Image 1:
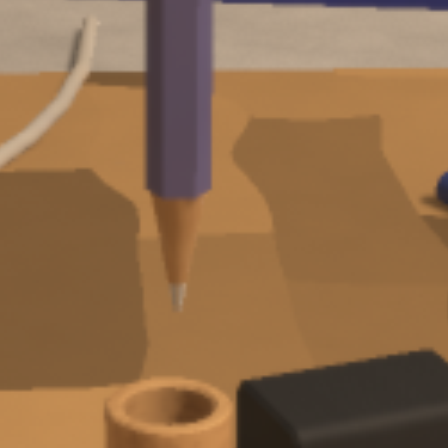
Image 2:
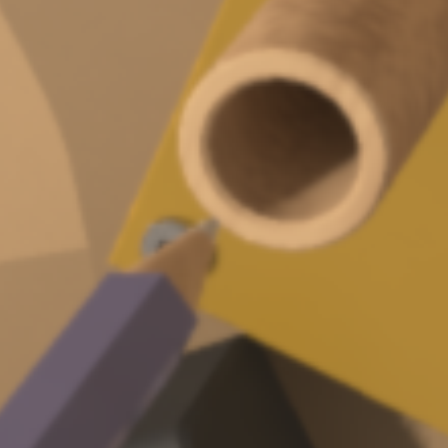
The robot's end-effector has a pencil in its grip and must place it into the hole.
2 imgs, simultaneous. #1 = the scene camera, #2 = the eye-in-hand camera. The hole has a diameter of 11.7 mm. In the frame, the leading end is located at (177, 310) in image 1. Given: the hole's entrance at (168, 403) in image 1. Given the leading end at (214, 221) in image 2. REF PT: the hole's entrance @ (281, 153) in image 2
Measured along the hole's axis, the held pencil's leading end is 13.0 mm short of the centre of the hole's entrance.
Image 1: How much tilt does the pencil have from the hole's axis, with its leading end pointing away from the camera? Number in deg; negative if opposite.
0.1
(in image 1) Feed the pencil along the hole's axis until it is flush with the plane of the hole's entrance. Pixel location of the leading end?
(176, 404)
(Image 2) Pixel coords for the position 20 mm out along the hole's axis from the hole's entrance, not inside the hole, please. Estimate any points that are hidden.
(199, 266)
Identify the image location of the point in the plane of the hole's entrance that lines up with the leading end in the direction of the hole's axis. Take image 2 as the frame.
(267, 150)
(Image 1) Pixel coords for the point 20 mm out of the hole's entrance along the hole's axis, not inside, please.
(168, 257)
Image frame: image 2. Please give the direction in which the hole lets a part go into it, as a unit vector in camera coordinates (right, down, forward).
[0.45, -0.49, 0.75]
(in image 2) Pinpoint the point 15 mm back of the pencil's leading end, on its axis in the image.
(147, 312)
